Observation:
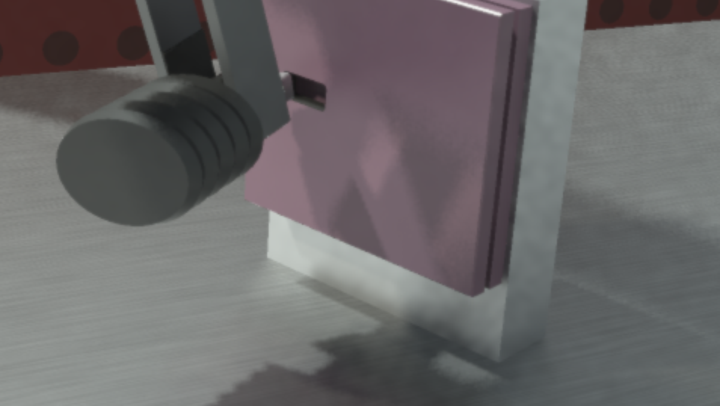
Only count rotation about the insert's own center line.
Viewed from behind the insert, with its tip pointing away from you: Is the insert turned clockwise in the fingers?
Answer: No
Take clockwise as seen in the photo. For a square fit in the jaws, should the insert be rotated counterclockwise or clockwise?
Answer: Clockwise
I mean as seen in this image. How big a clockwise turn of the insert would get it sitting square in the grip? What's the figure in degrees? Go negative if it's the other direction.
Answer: 11
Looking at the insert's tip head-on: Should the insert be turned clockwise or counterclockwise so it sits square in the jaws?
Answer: Counterclockwise
